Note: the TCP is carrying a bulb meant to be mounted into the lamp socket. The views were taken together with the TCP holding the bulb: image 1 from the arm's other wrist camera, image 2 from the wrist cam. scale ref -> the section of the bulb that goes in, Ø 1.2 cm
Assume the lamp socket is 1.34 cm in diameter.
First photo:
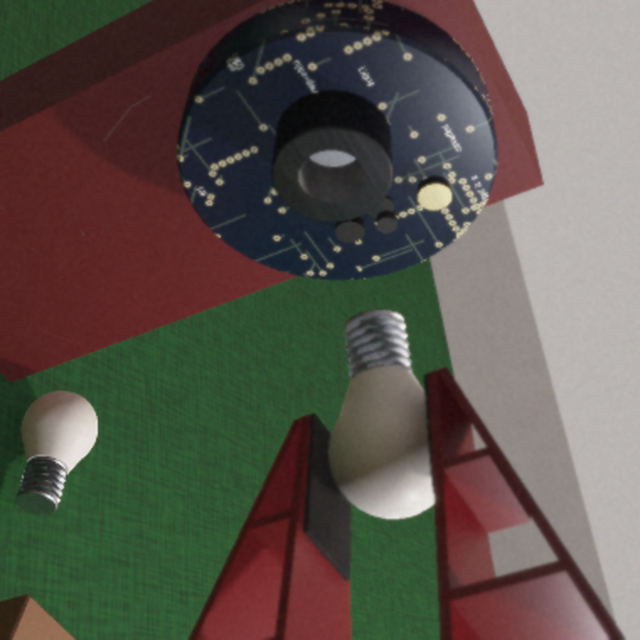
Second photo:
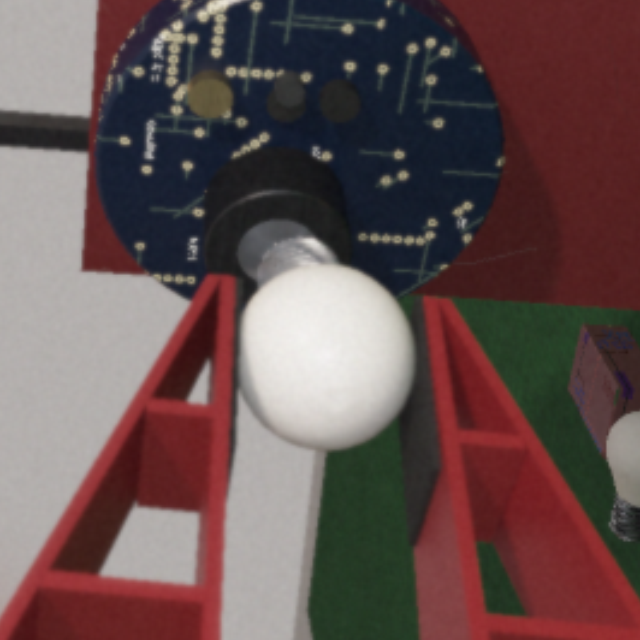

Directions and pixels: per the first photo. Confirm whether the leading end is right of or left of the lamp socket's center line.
Right
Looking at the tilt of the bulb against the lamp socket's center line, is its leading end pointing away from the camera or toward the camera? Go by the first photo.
Toward
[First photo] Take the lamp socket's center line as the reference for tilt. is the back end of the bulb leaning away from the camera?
yes
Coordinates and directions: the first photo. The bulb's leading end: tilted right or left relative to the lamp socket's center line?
Left
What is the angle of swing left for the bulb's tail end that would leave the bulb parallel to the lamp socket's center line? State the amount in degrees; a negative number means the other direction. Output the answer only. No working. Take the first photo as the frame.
7
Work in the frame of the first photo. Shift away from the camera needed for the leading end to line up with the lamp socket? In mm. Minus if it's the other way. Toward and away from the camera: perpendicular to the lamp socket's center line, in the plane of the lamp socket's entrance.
-14
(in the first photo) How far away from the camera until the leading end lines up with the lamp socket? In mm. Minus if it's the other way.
-14
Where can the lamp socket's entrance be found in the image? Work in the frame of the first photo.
(331, 177)
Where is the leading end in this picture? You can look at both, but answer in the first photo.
(373, 322)
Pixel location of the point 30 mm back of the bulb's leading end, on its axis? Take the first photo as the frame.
(394, 477)
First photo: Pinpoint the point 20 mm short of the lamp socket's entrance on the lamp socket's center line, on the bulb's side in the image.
(329, 244)
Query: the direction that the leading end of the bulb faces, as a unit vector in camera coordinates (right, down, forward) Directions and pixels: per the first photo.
[-0.08, -0.84, 0.53]
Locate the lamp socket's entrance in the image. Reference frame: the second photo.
(278, 252)
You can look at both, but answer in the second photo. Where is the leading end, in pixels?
(297, 274)
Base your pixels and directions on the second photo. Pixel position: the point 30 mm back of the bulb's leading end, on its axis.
(329, 372)
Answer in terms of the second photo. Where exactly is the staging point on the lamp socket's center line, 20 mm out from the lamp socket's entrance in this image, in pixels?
(285, 335)
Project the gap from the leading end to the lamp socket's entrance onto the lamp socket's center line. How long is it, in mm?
26 mm
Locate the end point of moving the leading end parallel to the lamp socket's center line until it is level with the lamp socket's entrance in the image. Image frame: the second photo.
(286, 168)
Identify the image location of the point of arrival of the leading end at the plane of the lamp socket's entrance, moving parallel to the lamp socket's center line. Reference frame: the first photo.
(372, 230)
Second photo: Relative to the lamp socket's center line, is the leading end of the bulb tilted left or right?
Left
